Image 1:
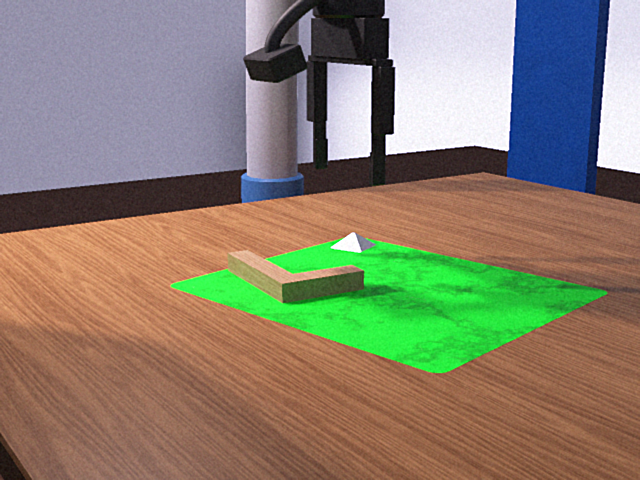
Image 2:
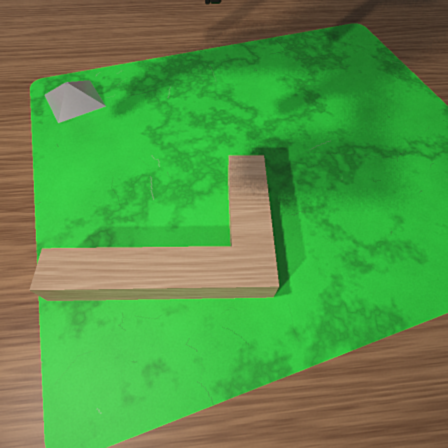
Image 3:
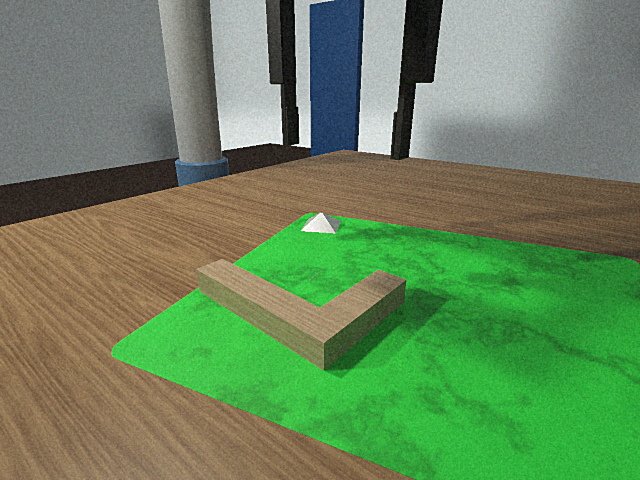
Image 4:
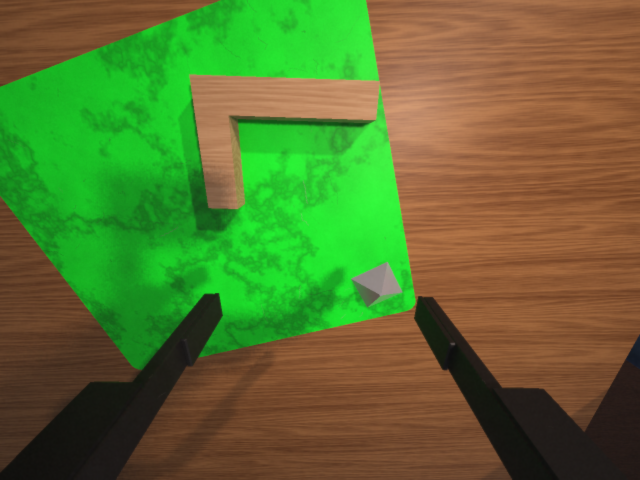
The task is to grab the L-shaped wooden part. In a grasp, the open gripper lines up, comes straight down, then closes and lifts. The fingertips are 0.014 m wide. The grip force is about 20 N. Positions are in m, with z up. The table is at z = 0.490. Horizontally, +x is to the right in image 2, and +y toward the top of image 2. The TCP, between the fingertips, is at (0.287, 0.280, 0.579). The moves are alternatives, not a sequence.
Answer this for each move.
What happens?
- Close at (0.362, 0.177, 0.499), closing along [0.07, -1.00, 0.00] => A finger hits the L-shaped wooden part on the way in.
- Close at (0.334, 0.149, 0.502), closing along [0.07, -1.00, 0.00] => It's held firmly, and lifts cleanly.
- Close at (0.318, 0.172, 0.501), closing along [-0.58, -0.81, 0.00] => A finger hits the L-shaped wooden part on the way in.
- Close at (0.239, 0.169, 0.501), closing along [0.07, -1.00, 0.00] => The fingers miss it, and close on air.
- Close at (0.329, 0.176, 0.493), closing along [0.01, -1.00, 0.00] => It's held firmly, and lifts cleanly.
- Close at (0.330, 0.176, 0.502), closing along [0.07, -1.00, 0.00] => It's held firmly, and lifts cleanly.
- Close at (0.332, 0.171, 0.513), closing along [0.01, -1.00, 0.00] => The fingers miss it, and close on air.
